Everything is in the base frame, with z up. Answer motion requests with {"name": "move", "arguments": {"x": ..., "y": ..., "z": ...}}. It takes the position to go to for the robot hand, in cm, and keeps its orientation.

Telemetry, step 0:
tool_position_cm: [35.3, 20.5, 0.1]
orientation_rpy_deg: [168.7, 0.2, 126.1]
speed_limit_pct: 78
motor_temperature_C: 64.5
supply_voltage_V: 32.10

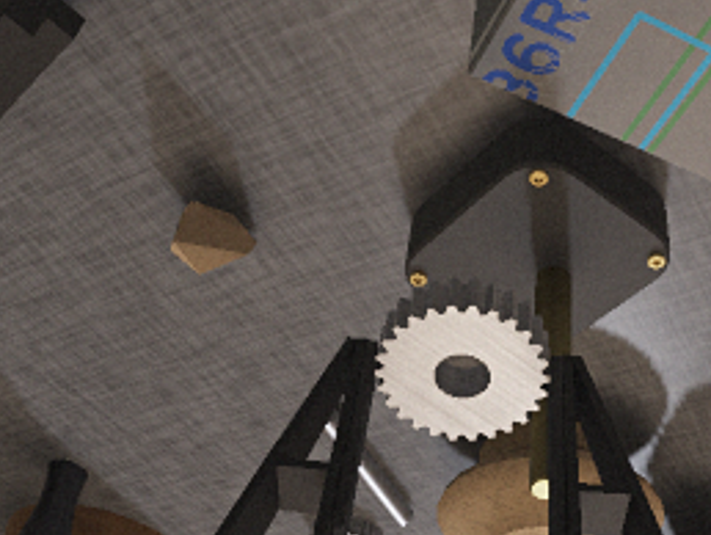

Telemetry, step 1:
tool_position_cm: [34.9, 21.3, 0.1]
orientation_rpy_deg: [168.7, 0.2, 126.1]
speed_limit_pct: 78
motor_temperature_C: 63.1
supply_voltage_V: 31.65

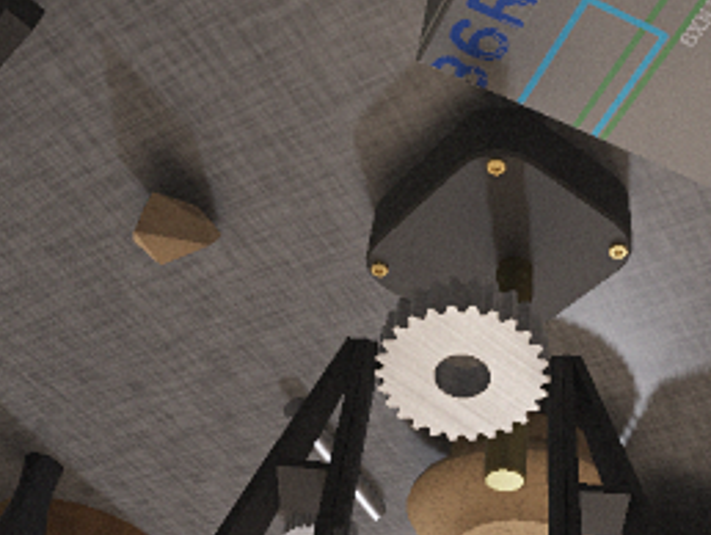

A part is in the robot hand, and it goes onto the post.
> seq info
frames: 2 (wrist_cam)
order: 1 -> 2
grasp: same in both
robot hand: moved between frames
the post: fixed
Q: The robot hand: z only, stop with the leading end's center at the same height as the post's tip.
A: {"name": "move", "arguments": {"x": 34.9, "y": 21.3, "z": -0.4}}
